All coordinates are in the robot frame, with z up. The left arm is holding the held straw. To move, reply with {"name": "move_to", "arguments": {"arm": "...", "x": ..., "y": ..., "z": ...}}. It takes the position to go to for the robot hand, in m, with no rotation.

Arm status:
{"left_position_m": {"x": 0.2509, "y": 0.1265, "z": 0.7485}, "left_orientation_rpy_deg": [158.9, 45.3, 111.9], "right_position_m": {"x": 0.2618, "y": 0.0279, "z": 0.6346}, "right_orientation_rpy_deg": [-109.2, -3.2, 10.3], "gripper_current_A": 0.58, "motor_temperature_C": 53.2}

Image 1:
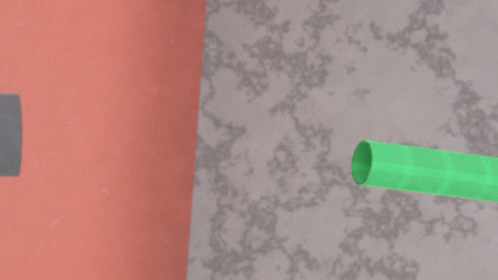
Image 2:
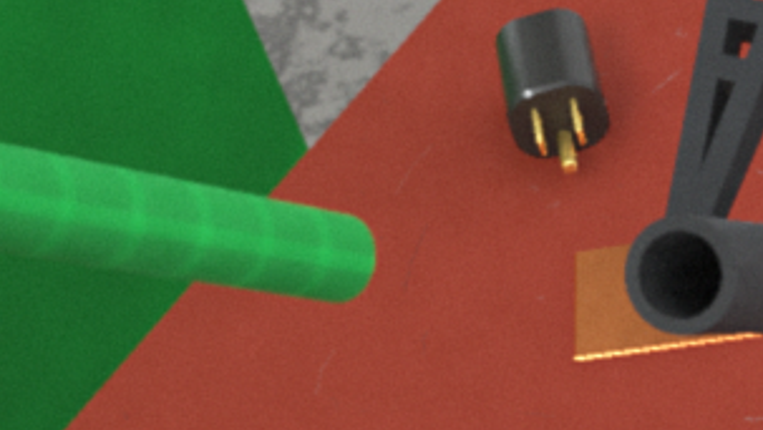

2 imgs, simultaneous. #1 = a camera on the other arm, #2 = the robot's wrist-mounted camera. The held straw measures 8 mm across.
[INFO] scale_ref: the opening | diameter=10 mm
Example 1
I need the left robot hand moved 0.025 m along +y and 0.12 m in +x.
{"name": "move_to", "arguments": {"arm": "left", "x": 0.3709, "y": 0.1515, "z": 0.7485}}
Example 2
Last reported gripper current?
0.58 A
